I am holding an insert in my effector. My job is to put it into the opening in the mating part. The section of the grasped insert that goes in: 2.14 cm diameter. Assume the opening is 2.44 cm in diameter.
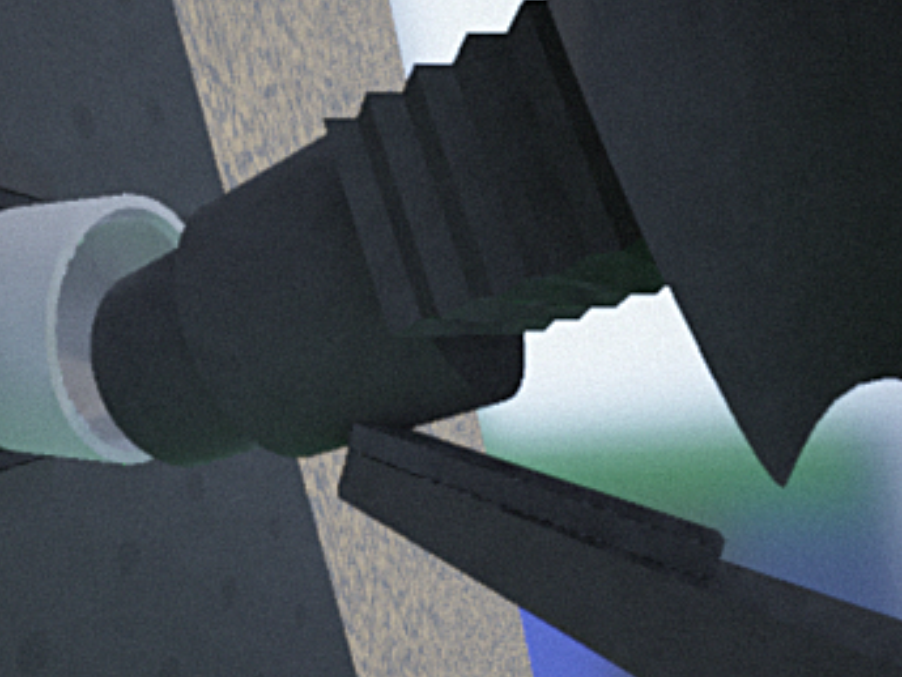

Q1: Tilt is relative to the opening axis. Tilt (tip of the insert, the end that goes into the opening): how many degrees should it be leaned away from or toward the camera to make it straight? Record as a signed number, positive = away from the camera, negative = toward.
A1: -8°
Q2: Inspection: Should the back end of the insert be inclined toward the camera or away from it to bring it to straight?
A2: The back end should be inclined 8° away from the camera.
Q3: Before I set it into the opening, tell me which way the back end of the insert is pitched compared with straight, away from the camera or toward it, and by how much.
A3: Toward the camera by 8°
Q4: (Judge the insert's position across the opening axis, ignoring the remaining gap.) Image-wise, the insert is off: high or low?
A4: Low
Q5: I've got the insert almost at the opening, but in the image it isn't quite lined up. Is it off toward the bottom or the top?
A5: bottom
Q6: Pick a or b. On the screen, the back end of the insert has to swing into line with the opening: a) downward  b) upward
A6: a
